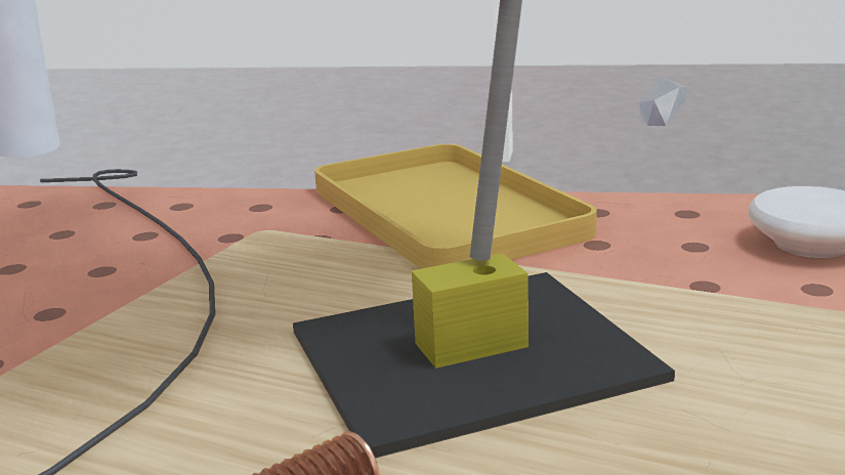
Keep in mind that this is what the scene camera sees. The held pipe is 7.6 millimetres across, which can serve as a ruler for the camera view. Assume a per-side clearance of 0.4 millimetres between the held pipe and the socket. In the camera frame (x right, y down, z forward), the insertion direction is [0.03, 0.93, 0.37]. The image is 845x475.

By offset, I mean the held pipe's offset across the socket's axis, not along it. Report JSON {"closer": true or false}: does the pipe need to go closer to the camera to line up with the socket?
{"closer": true}
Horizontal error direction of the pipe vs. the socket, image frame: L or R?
L
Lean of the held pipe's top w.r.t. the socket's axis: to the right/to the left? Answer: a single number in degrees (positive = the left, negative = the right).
-8
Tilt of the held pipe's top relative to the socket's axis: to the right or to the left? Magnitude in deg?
8° right
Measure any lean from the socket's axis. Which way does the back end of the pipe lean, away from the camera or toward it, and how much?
Away from the camera, 5 degrees.
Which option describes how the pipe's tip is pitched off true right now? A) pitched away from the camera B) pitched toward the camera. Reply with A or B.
B
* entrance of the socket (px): (484, 270)
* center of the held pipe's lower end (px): (479, 257)
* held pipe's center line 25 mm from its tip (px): (487, 191)
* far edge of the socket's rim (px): (484, 265)
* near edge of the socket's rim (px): (484, 274)
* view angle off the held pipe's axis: 73°
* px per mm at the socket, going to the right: 2.8
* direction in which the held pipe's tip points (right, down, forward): [-0.11, 0.95, 0.29]
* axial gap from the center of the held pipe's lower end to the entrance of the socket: 2 mm
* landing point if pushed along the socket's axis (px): (480, 263)
